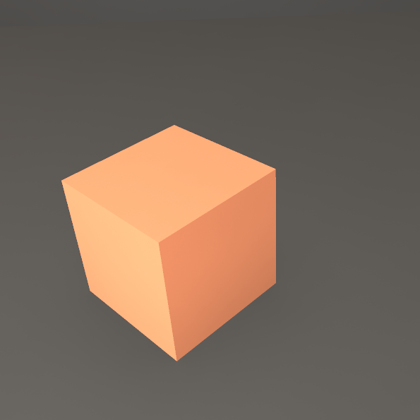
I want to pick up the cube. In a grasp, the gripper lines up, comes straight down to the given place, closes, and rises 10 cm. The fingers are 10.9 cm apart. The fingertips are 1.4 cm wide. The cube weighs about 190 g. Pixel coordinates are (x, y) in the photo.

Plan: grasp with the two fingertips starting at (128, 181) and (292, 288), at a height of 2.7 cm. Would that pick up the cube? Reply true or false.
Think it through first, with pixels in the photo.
Way in: clear.
The fingers overlap it by 3.3 cm from their tips.
Width at the pads: 6.0 cm
Once gripped, the pads press on it head-on.
Weight: about 190 g
Center of mass: (175, 234), 1.3 cm horizontally from the middle of where it's gripped
The pads can hold that.
Answer: true
